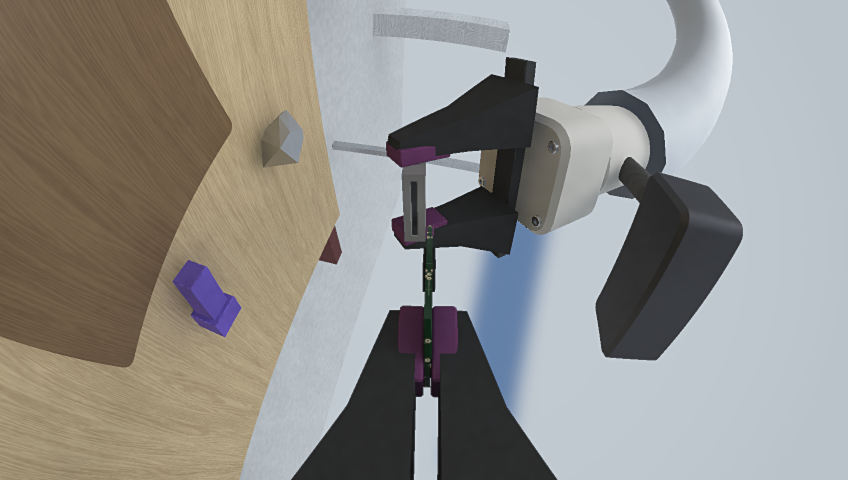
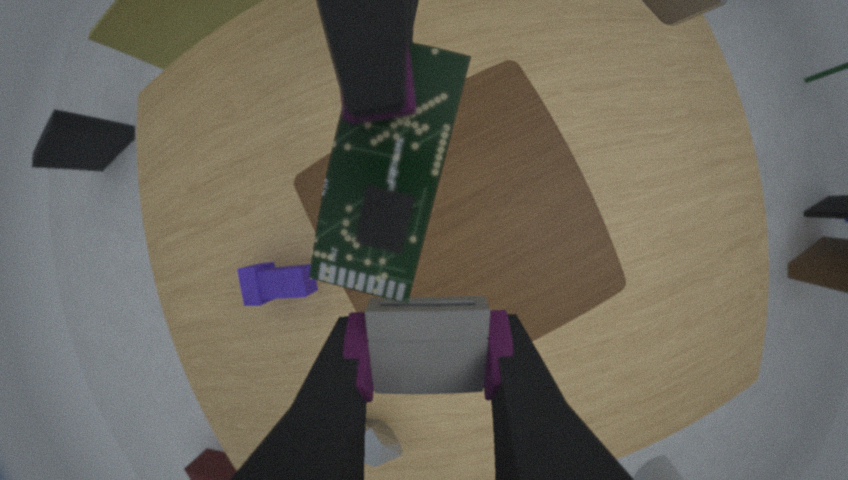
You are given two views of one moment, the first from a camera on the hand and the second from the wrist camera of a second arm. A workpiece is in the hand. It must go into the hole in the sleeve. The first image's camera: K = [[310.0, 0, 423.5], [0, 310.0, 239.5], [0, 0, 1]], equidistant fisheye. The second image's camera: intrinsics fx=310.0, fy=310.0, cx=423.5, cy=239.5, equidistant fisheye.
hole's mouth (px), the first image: [414, 210]
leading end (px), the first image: [429, 253]
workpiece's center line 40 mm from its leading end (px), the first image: [428, 329]
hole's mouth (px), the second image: [427, 303]
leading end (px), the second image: [358, 289]
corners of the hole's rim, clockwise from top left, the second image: [380, 302], [474, 300], [475, 304], [379, 305]
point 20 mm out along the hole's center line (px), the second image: [426, 213]
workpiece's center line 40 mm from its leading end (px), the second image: [404, 87]
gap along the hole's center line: 5.6 mm
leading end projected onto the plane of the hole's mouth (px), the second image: [360, 314]
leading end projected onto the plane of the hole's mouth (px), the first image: [429, 243]

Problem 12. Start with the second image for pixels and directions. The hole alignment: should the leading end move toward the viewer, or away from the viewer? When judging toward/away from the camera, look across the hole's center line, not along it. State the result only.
away

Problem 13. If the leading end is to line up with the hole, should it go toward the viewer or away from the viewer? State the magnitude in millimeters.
away, 3.5 mm

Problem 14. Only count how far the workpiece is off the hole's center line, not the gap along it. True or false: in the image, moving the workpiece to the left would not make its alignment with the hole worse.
False

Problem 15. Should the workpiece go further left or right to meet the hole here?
right

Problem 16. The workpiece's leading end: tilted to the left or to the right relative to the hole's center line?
left

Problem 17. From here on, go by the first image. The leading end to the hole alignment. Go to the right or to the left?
left

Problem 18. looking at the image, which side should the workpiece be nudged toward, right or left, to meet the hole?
left
